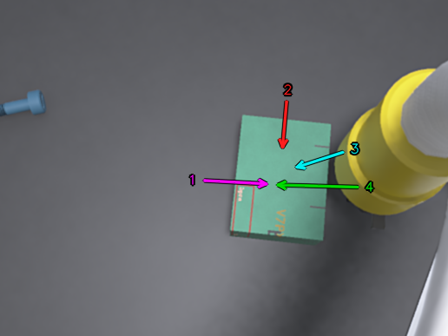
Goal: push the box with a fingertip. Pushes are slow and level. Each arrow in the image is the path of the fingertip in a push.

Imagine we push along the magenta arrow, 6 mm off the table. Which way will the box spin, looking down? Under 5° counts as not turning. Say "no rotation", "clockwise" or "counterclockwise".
no rotation
